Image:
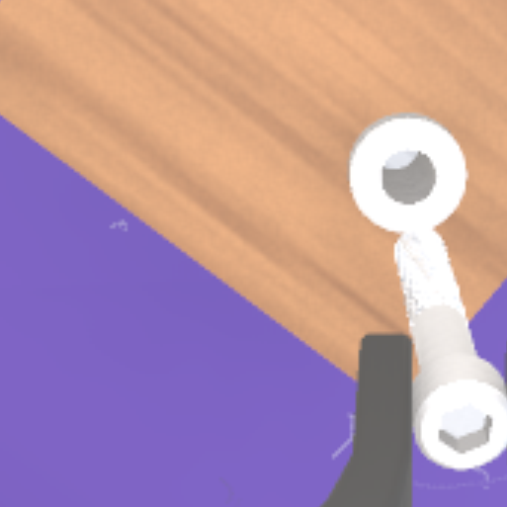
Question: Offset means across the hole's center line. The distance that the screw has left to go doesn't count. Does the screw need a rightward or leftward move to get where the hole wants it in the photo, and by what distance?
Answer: Rightward, 1.5 mm

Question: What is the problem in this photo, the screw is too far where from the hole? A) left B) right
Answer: A

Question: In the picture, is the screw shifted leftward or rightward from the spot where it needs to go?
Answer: It's shifted leftward.

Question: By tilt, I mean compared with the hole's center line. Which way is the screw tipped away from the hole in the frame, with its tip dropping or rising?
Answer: rising

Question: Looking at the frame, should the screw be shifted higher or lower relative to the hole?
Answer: Higher

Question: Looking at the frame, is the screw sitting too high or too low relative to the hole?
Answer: Too low
